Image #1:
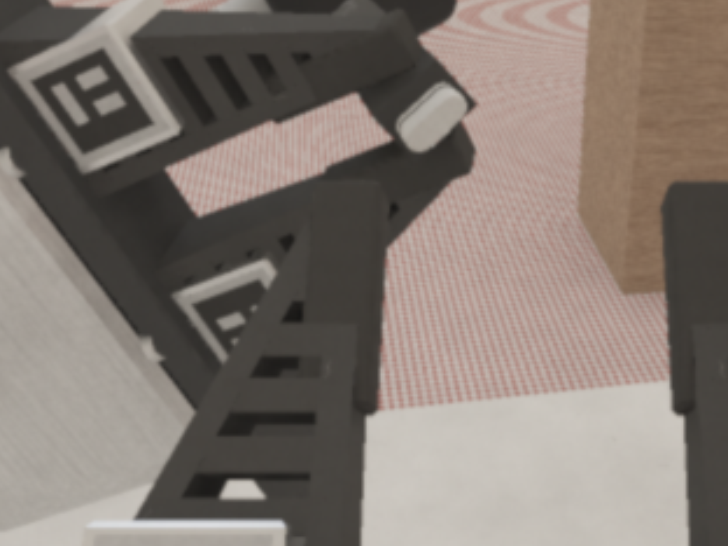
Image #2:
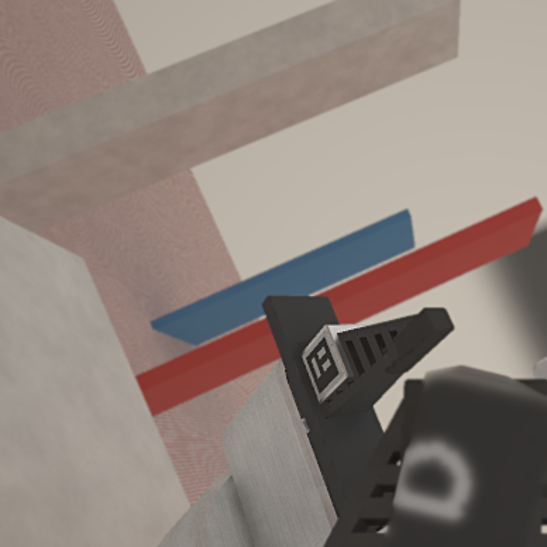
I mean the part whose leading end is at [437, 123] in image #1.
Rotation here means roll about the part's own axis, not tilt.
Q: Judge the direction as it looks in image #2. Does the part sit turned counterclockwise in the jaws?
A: no
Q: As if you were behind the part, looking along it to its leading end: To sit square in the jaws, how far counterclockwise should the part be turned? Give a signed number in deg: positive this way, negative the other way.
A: 14
